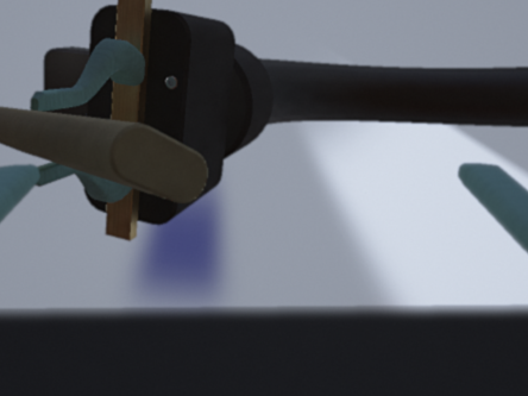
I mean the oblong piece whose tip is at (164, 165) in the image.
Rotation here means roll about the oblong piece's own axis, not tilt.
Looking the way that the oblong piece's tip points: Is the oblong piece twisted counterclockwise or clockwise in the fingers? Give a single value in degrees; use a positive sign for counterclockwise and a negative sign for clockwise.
28

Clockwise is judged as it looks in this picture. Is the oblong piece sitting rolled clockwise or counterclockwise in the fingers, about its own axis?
Clockwise

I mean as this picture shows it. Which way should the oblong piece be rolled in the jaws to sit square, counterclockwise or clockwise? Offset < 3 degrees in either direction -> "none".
Counterclockwise
